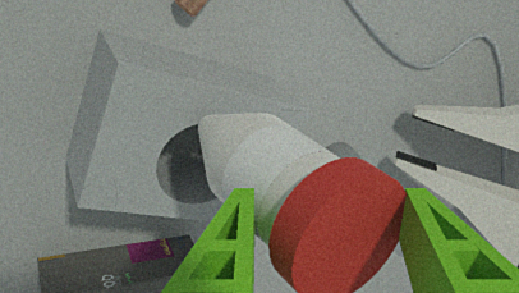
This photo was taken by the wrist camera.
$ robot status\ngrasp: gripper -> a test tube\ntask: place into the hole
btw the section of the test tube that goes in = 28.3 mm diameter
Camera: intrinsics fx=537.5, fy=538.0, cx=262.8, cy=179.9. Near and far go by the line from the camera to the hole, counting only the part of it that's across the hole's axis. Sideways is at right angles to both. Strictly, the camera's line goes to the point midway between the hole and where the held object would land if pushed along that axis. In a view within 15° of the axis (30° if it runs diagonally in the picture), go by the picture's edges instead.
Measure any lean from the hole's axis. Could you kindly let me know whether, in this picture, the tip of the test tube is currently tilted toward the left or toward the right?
The tip is tilted toward the left.

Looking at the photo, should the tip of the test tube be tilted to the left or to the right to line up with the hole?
To the right.

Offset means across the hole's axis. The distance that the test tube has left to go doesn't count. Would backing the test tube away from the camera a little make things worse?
No

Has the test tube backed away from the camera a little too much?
No

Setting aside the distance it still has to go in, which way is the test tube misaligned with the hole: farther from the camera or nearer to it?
Nearer

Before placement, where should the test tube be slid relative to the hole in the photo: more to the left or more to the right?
It should be slid more to the left.

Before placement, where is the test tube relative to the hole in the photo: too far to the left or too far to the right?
It's too far to the right.

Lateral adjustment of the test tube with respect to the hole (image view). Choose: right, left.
Left
